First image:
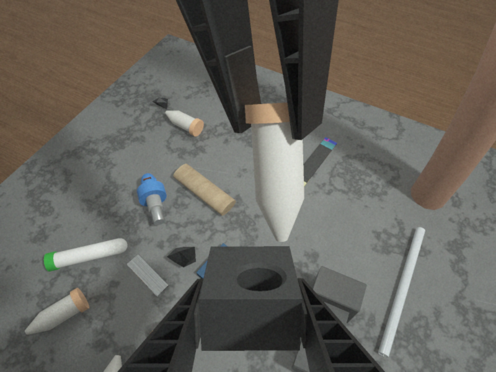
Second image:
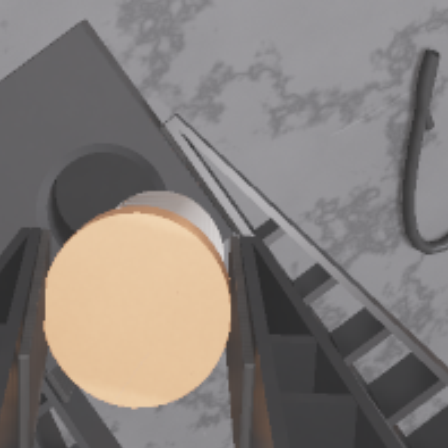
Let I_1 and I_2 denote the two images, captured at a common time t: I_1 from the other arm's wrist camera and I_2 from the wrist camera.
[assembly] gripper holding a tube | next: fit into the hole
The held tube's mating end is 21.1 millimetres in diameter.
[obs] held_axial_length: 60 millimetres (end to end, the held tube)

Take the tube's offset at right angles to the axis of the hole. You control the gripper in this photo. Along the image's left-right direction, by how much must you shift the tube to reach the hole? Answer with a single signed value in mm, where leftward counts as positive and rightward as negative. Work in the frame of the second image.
+12.4 mm
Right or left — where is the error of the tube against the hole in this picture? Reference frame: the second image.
Right
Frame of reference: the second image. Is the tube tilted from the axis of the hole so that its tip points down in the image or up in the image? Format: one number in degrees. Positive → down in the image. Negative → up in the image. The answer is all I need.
1
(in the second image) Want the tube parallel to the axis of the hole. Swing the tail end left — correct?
no
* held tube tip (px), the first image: (281, 239)
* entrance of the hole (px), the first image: (259, 275)
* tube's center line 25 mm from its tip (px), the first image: (279, 185)
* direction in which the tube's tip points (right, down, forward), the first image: [0.06, 0.97, 0.22]
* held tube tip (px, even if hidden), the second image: (167, 237)
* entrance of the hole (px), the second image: (102, 211)
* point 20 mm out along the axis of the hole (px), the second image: (99, 229)
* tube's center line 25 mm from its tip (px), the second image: (156, 262)
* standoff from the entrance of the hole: 23.0 mm
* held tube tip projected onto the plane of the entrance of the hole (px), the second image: (166, 215)
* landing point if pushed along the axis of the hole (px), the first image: (280, 284)
